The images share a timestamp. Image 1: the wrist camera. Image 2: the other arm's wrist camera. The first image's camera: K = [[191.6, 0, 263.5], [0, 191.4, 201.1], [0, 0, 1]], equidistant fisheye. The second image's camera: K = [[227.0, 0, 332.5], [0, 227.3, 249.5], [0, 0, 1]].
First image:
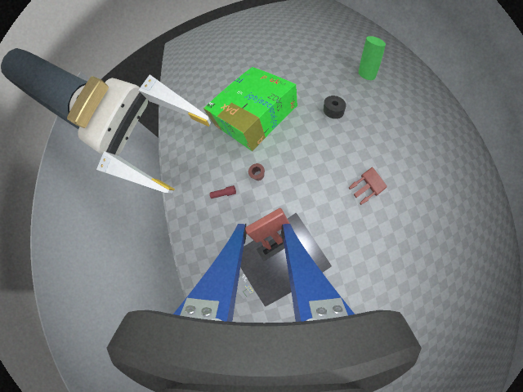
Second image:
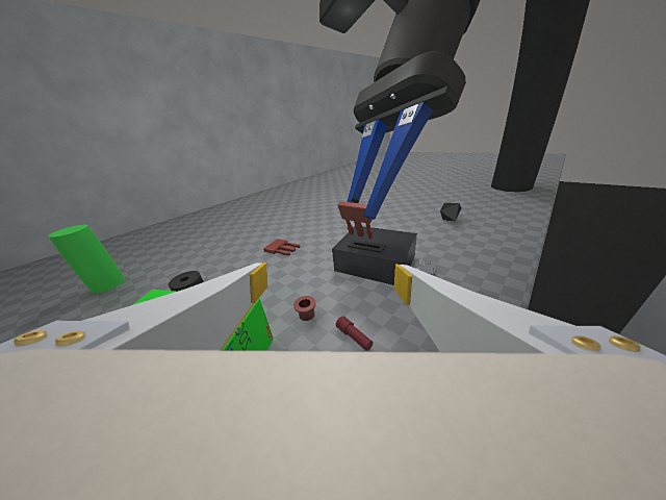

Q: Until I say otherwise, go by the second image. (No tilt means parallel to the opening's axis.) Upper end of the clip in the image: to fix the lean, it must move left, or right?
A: right

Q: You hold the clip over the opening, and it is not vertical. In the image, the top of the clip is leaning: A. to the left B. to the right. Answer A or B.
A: A

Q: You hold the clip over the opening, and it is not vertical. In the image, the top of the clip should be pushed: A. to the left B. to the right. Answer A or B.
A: B

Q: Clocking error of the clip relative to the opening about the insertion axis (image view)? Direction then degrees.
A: CW 4 deg

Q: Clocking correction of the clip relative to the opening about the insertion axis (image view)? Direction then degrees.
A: CCW 4 deg

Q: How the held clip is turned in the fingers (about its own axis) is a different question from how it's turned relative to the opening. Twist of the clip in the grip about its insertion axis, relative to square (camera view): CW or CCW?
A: CCW

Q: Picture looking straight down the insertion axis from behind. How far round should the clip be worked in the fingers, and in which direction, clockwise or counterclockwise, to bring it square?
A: 22° clockwise

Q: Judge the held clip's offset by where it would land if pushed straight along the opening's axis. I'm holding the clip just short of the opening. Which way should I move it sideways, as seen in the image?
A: Right.

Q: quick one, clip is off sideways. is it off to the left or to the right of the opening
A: to the left

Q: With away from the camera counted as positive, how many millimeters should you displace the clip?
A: -2.5 mm

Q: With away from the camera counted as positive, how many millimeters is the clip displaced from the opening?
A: 2.5 mm

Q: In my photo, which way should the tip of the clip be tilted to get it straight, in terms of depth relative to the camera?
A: Toward the camera

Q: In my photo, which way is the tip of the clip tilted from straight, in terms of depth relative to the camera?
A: Away from the camera
